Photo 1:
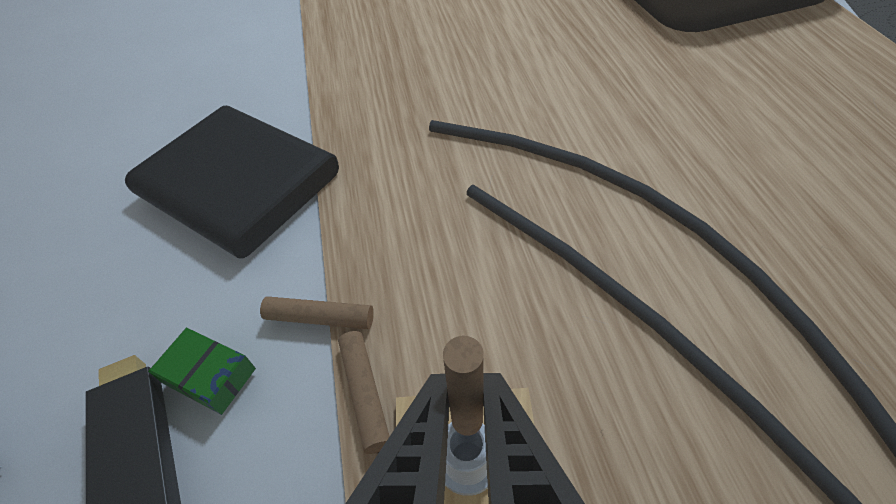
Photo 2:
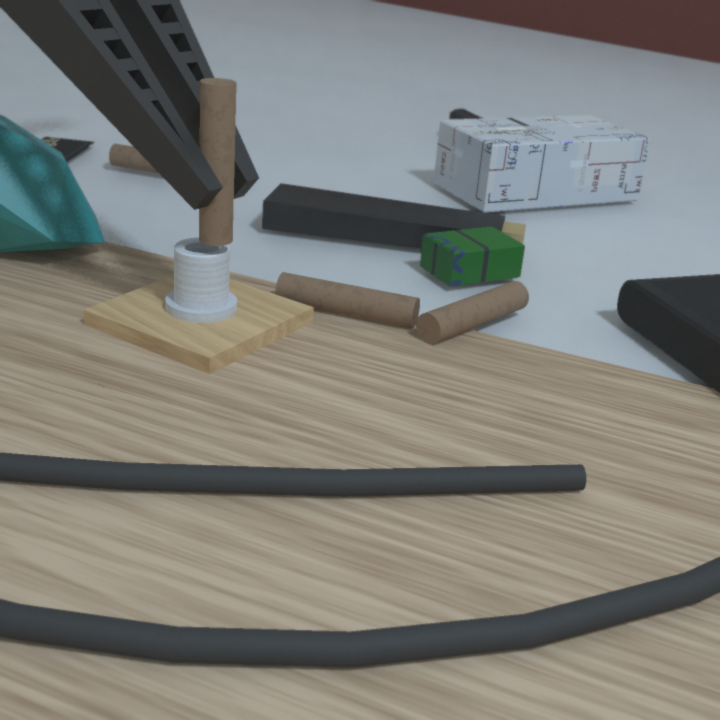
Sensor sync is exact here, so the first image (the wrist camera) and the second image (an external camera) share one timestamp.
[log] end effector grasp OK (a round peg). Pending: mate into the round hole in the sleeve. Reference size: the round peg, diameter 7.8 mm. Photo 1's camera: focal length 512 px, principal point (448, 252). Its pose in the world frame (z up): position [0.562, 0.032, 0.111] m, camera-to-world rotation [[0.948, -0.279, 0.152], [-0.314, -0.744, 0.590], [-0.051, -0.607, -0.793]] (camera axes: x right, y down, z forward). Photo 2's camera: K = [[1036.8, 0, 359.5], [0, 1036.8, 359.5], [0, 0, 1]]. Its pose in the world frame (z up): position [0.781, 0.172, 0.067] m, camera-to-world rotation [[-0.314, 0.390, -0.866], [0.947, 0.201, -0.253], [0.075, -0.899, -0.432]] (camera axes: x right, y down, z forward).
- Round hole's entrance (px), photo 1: (466, 443)
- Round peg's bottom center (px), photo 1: (467, 419)
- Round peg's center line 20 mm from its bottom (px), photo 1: (465, 387)
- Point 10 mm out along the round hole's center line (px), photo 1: (465, 429)
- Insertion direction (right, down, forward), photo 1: [0.05, 0.61, 0.79]
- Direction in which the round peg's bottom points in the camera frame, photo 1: [0.05, 0.61, 0.79]
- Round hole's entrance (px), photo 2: (201, 246)
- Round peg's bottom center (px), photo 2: (215, 240)
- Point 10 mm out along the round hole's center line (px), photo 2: (202, 205)
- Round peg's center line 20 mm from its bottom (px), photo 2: (217, 154)
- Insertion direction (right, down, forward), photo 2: [-0.08, 0.90, 0.43]
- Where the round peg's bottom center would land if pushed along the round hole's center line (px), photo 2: (215, 252)
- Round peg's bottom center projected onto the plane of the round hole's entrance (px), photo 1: (467, 423)
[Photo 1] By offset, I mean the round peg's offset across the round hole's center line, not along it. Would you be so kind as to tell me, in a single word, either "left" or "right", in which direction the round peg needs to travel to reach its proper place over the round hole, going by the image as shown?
left
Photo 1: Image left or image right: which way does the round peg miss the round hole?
Image right
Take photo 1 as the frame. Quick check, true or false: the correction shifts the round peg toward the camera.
True
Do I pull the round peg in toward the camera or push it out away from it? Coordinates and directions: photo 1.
Pull it in toward the camera, 5 mm.
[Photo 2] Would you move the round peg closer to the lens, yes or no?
No
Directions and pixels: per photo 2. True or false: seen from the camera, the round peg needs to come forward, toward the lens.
False
